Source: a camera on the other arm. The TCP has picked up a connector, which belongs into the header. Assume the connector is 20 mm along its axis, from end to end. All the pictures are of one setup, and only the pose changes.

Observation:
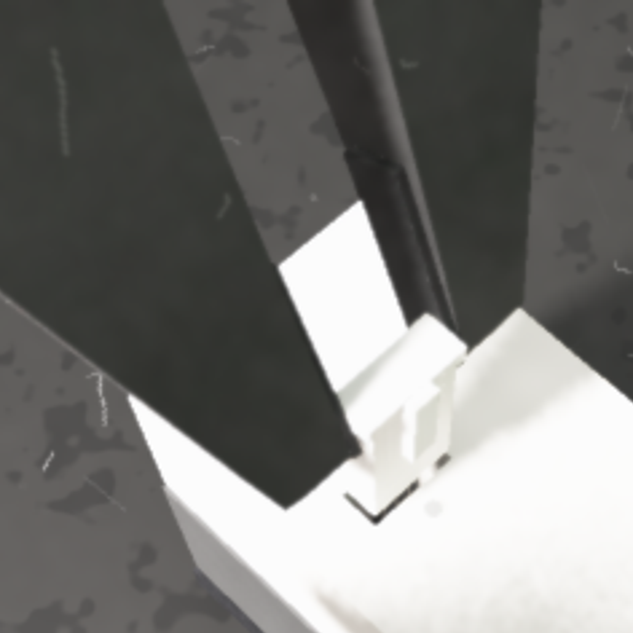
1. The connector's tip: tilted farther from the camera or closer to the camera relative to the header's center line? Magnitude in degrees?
0.0°

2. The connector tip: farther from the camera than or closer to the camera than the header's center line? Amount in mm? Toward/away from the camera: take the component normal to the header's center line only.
0 mm

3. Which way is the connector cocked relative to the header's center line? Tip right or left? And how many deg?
0.0°

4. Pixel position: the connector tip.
x=397, y=469

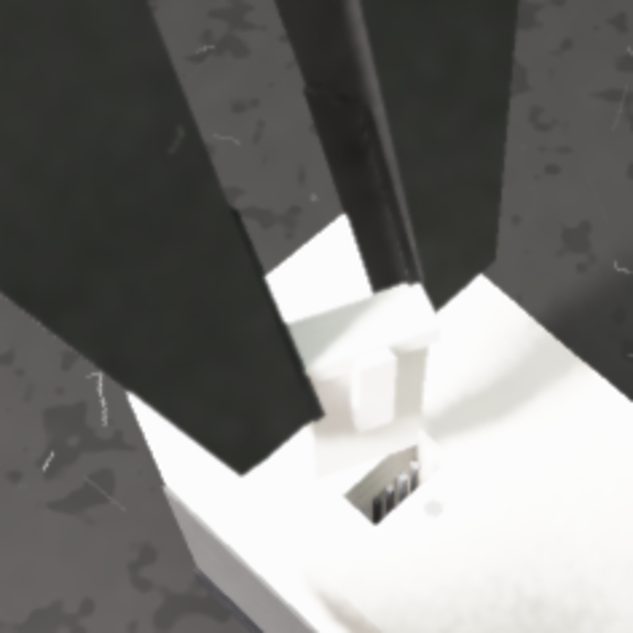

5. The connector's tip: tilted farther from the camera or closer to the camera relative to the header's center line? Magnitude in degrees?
2.1° closer

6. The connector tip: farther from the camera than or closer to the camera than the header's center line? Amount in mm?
1 mm closer

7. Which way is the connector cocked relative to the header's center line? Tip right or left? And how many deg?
1.9° left

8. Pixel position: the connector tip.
x=358, y=444

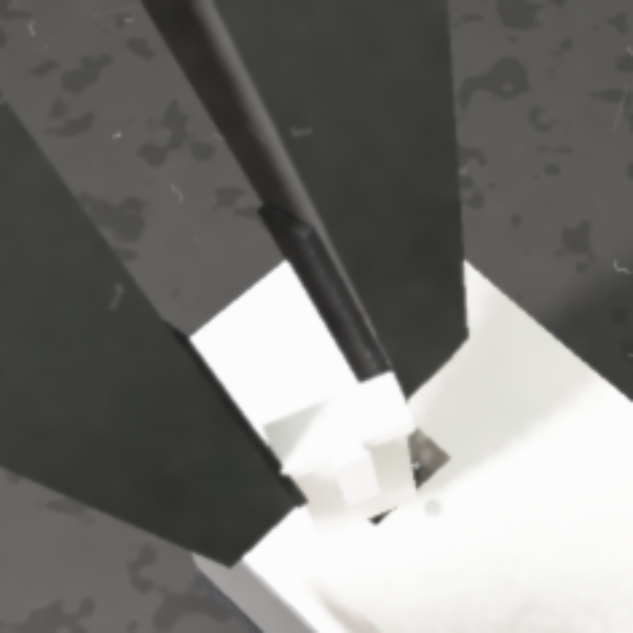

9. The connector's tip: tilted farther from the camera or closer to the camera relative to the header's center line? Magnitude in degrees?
4.4° farther

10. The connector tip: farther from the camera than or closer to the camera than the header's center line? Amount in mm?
4 mm closer

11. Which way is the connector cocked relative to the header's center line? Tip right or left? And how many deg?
4.8° right

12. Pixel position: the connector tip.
x=360, y=500

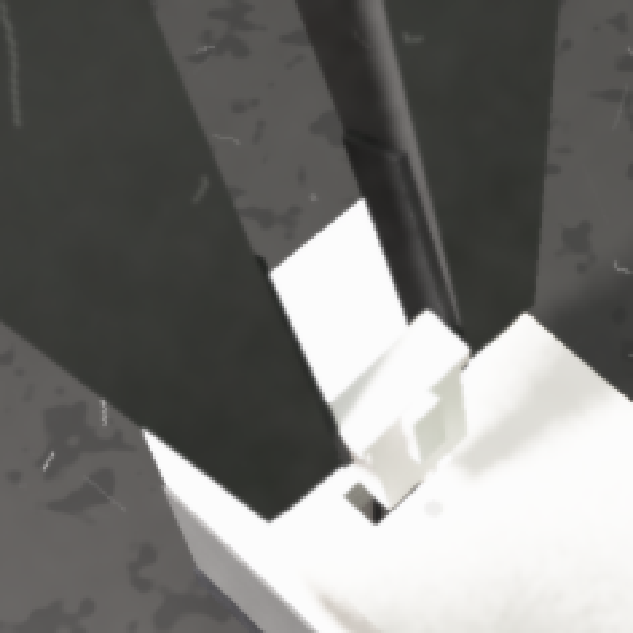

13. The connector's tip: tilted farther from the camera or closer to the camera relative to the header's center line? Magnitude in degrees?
8.1° farther

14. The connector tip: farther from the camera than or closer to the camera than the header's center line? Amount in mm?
2 mm closer

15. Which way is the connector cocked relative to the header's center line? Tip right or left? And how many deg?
5.8° right

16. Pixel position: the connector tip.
x=414, y=458

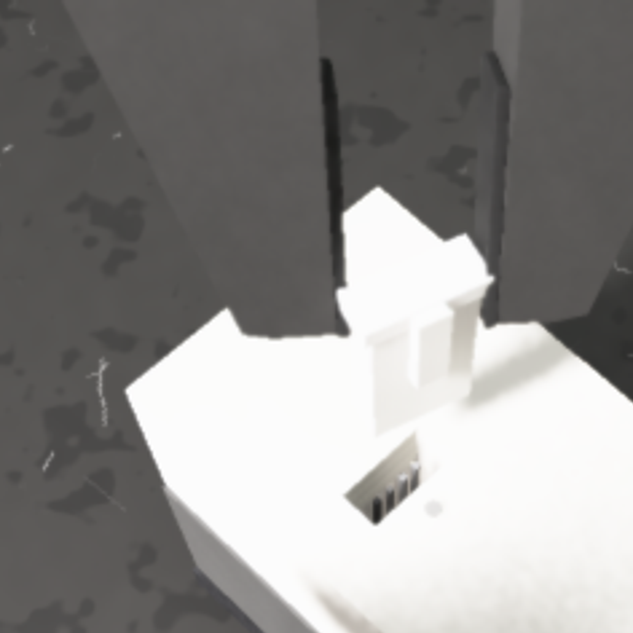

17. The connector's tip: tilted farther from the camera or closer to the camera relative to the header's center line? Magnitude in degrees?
0.0°

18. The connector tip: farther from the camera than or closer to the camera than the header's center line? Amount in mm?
4 mm farther

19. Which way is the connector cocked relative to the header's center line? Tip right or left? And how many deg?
0.1° right

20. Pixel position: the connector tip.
x=411, y=400

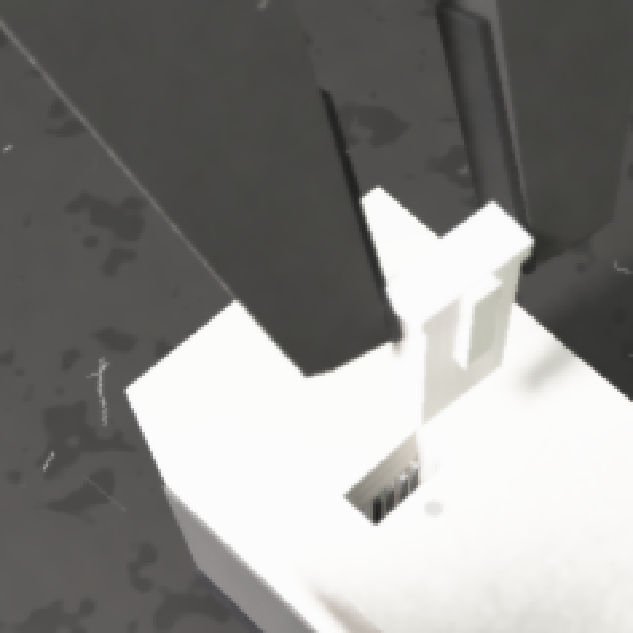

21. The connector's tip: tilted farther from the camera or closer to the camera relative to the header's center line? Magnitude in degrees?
0.0°

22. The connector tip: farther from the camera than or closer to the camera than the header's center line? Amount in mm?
5 mm farther

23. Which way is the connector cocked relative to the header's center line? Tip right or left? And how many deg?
0.0°

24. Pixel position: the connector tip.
x=446, y=383

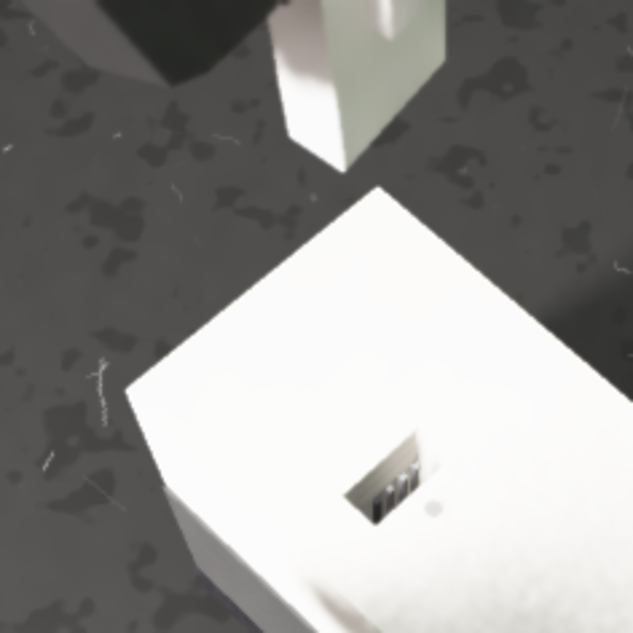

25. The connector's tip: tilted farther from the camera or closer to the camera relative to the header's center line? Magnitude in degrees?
3.3° farther

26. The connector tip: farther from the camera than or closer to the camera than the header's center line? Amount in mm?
3 mm farther

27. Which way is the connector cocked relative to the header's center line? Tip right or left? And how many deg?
2.7° right

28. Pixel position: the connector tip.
x=369, y=100

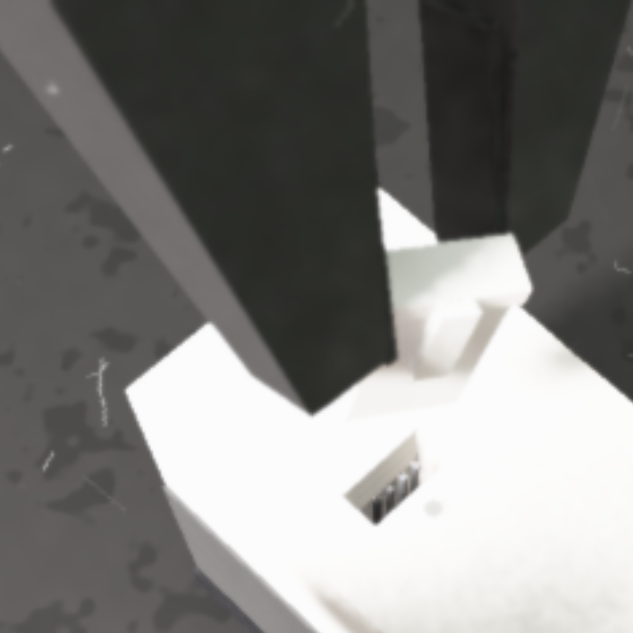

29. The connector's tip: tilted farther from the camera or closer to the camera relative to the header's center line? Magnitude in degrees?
1.5° farther

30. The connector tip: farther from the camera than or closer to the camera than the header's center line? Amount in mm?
0 mm

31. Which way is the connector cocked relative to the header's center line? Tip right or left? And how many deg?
12.2° left

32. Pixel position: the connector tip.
x=394, y=391
